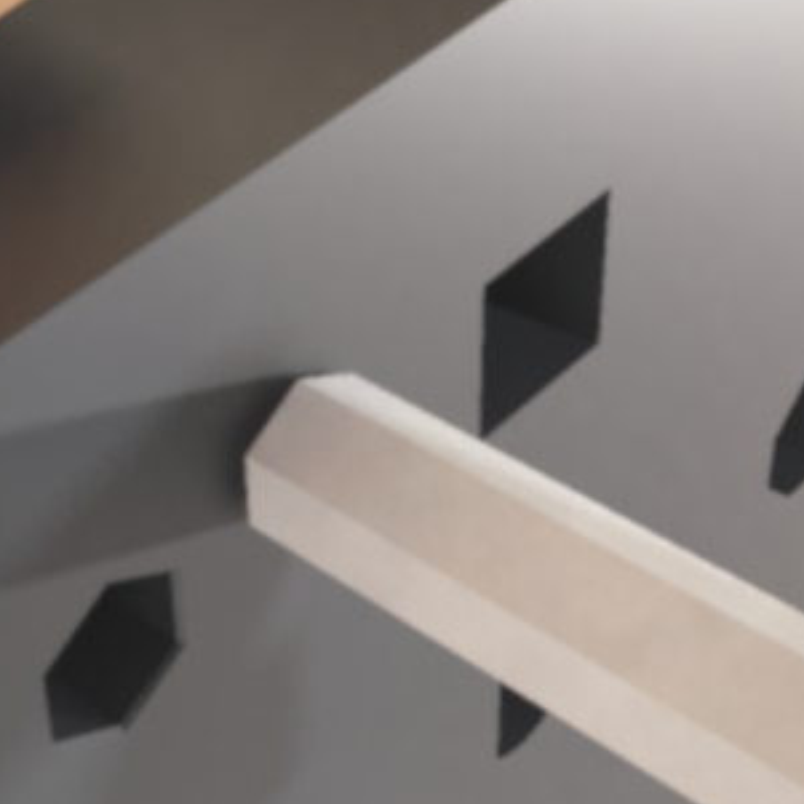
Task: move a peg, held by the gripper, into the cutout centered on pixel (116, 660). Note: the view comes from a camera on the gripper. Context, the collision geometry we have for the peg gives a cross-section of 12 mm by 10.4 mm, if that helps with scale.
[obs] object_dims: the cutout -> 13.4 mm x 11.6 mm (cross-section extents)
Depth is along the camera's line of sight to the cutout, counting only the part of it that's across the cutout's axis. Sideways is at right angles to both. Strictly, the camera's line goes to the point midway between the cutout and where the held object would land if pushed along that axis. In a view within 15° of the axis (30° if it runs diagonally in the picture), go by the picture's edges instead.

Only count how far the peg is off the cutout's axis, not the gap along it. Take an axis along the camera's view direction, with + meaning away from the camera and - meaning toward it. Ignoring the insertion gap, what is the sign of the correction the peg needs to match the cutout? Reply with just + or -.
-
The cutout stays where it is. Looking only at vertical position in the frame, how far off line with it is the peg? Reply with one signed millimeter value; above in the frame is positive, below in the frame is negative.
+18.0 mm
